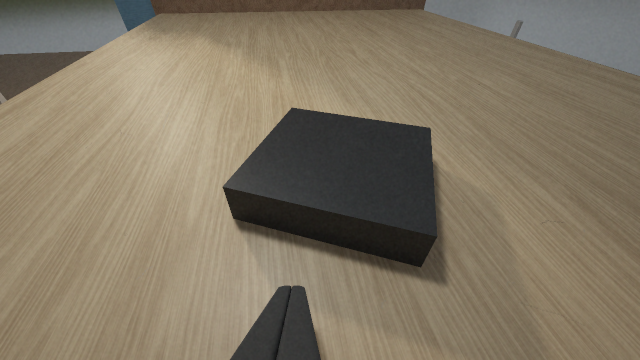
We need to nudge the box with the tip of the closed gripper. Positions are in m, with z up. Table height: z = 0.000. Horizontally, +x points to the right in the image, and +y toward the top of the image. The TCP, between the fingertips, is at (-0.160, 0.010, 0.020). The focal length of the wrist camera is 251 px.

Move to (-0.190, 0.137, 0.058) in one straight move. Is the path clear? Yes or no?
Yes

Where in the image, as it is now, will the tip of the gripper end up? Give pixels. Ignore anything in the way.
(260, 80)

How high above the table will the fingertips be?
0.058 m

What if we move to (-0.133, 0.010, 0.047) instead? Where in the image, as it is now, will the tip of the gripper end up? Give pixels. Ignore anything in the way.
(367, 253)

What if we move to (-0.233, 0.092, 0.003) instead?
(198, 184)

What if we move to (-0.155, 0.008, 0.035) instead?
(303, 277)

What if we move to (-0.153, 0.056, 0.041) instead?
(311, 176)

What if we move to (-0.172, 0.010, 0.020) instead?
(262, 289)

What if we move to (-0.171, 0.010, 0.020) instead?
(266, 289)

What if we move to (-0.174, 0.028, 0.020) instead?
(264, 250)
